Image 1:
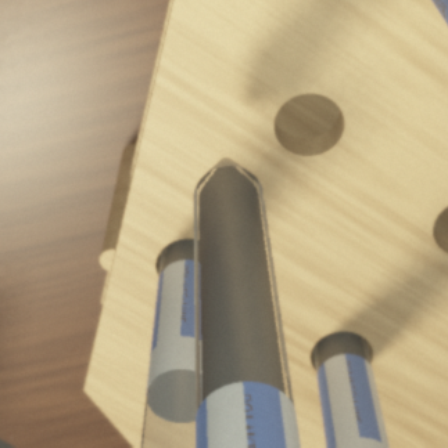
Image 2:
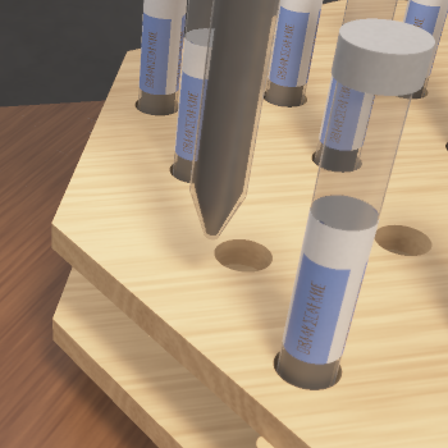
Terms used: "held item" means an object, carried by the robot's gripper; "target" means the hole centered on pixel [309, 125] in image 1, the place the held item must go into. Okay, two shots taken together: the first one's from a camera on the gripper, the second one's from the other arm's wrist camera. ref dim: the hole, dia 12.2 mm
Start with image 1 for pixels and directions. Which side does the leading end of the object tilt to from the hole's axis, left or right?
Left
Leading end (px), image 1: [226, 164]
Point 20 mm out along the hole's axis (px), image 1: [321, 187]
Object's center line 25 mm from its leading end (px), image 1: [233, 259]
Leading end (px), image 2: [211, 236]
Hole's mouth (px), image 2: [243, 255]
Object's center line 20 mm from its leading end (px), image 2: [226, 137]
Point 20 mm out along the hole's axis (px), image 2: [257, 168]
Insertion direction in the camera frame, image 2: [-0.03, 0.75, 0.66]
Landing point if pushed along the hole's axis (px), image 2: [205, 285]
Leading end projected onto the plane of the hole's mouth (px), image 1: [225, 130]
